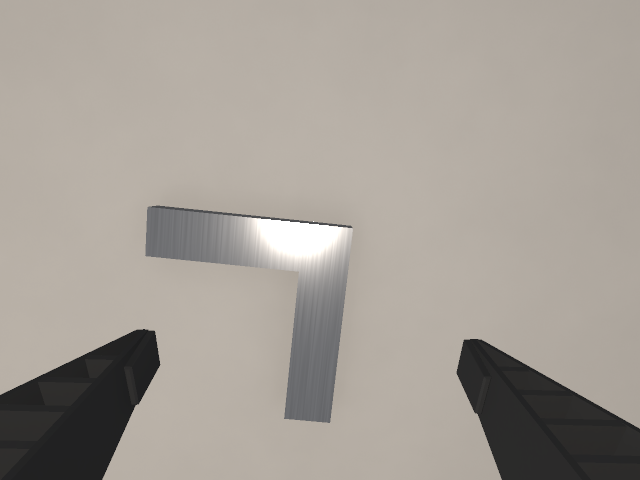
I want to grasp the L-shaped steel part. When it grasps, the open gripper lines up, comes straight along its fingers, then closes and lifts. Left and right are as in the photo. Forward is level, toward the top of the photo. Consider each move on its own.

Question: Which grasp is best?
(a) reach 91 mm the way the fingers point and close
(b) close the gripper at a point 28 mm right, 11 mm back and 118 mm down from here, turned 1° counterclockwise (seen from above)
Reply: (b)
